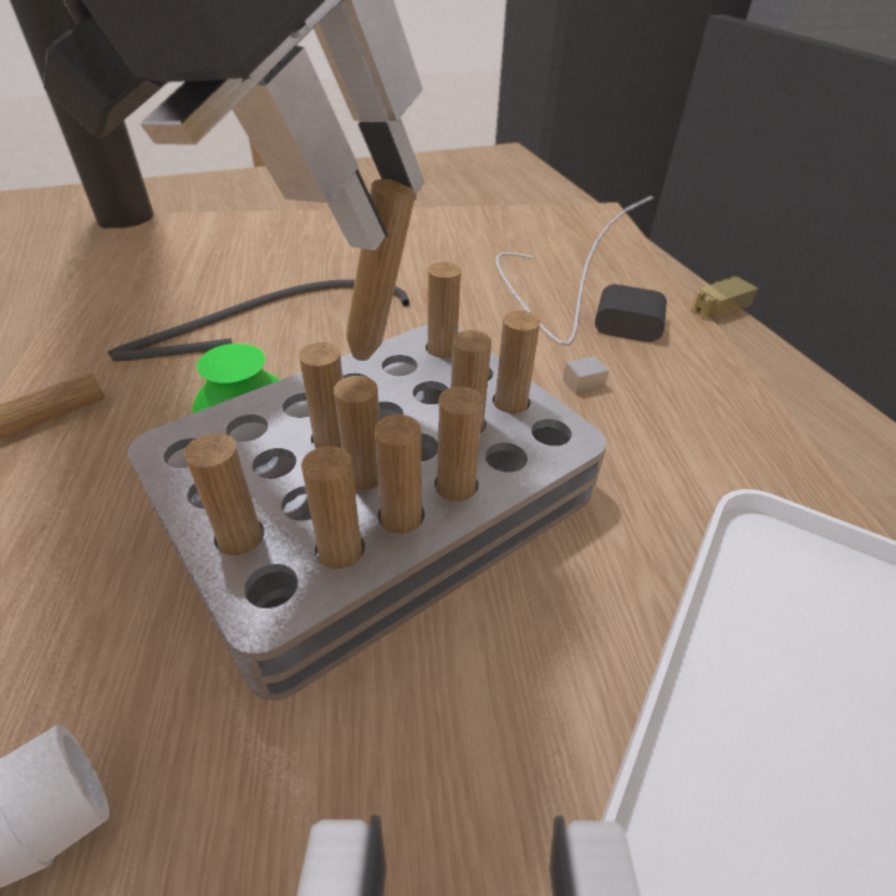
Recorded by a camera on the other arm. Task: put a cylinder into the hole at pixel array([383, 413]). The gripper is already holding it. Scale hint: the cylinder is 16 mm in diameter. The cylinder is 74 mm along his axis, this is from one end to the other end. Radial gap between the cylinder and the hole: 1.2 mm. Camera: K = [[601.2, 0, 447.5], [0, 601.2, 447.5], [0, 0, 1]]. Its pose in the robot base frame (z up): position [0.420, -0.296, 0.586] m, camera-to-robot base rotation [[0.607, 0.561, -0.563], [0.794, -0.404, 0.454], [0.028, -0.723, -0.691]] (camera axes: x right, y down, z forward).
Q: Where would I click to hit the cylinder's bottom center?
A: (360, 355)
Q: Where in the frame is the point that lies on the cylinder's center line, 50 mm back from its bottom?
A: (381, 251)
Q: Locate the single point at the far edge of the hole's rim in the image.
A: (382, 401)
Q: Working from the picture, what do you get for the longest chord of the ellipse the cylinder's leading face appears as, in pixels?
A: 19 px
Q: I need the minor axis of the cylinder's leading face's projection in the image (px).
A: 11 px
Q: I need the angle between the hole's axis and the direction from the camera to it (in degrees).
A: 50°
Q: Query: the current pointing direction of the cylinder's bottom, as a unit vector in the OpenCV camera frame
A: [-0.26, 0.69, 0.68]
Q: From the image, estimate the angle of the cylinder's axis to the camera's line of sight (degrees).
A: 53°
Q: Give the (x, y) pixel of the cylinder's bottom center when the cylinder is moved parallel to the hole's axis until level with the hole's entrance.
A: (365, 403)
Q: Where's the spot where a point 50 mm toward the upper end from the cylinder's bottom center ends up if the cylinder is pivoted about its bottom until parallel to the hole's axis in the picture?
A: (351, 246)
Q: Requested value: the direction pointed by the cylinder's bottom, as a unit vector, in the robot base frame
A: [-0.15, -0.17, -0.97]
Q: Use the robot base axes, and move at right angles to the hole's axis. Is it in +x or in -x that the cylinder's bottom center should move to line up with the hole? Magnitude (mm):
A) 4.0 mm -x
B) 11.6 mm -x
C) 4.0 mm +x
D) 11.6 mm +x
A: D
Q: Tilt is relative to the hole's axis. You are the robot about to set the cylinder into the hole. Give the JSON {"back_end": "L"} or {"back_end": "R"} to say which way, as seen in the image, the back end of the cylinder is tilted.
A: {"back_end": "R"}
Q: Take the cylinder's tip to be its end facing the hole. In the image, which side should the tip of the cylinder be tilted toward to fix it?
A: Right
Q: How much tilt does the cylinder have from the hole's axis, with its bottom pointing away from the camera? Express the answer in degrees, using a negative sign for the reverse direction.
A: 3
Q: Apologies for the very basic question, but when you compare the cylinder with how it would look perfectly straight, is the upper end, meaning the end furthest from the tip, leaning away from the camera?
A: No
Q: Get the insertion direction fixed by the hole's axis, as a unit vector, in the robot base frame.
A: [0.00, 0.00, -1.00]
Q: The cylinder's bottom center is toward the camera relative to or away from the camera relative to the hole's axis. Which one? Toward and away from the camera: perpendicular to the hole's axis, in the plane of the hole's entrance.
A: away
